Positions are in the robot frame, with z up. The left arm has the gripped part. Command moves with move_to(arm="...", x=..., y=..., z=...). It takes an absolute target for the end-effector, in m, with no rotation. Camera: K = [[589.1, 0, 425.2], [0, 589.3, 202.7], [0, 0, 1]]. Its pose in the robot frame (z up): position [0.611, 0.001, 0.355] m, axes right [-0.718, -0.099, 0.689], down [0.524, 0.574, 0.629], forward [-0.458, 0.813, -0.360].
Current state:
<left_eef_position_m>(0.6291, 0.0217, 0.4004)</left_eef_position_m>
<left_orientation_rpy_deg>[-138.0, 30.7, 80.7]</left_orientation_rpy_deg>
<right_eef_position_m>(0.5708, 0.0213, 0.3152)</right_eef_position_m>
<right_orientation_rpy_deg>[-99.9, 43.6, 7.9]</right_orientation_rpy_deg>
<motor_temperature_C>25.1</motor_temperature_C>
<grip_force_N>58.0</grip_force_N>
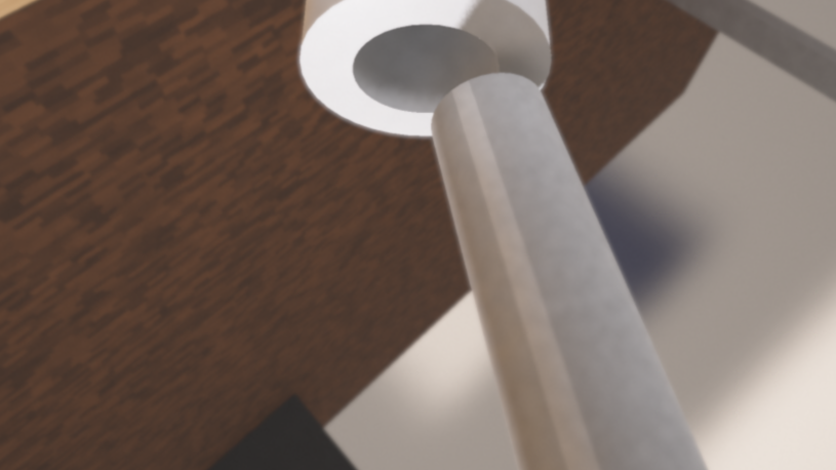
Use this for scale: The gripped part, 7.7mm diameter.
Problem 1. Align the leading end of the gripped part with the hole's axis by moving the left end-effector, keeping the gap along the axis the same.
move_to(arm="left", x=0.6323, y=0.0209, z=0.3977)
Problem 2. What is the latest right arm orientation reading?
[-99.9, 43.6, 7.9]
